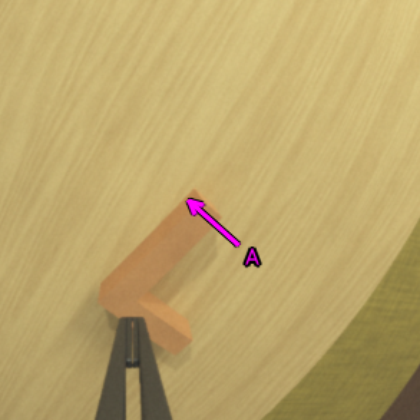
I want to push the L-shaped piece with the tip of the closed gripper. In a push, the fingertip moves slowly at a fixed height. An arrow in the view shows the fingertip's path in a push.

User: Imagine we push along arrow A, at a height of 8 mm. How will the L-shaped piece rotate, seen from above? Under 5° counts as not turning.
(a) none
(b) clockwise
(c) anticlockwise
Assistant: c
